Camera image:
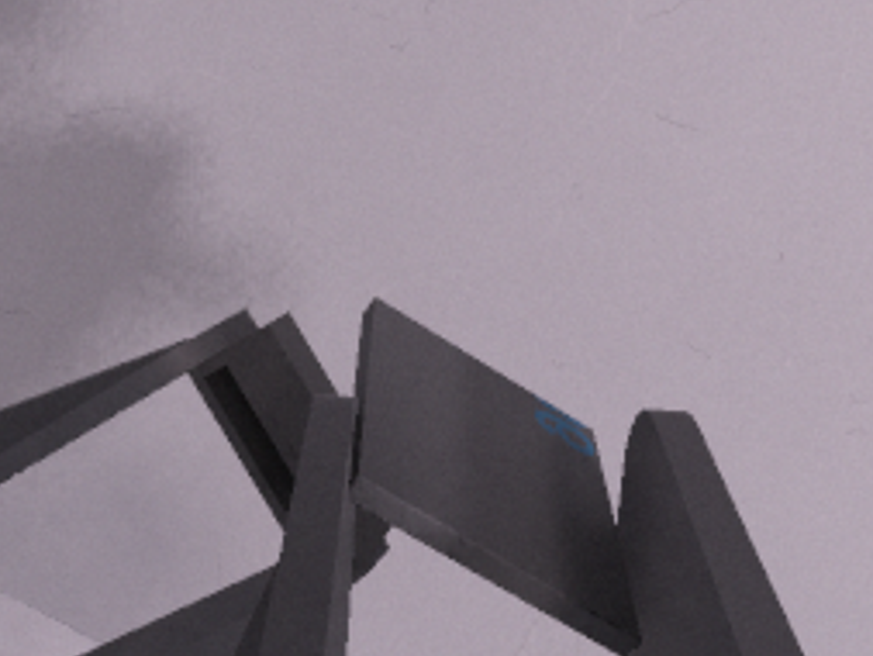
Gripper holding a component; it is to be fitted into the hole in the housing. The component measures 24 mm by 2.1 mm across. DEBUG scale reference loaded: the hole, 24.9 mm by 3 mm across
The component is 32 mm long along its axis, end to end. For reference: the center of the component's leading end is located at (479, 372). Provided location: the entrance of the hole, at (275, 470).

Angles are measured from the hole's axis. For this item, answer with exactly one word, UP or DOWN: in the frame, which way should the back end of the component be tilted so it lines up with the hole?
UP
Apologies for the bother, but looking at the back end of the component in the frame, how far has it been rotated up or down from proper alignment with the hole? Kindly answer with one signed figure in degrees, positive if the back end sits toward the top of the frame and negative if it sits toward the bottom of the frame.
-14°
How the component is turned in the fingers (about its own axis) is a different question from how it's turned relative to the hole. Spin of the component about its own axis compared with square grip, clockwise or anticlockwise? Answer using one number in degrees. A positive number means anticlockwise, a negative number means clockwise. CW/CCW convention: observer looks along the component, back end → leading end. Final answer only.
-31
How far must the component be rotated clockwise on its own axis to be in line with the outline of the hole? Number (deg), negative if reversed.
24
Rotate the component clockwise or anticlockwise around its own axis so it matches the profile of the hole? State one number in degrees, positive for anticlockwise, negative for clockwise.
-24
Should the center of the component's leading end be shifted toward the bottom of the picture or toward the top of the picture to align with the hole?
down
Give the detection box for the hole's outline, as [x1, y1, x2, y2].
[203, 364, 346, 576]
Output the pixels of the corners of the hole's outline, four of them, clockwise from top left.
(203, 377), (226, 364), (346, 563), (323, 576)
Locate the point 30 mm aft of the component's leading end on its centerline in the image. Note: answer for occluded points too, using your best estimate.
(494, 555)
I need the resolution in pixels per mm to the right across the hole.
9.1
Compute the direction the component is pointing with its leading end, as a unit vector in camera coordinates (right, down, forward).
[0.03, -0.39, 0.92]
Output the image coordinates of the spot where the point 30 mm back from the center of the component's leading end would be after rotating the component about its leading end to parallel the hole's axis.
(424, 457)
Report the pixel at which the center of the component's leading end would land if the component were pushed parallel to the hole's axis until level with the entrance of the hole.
(498, 343)
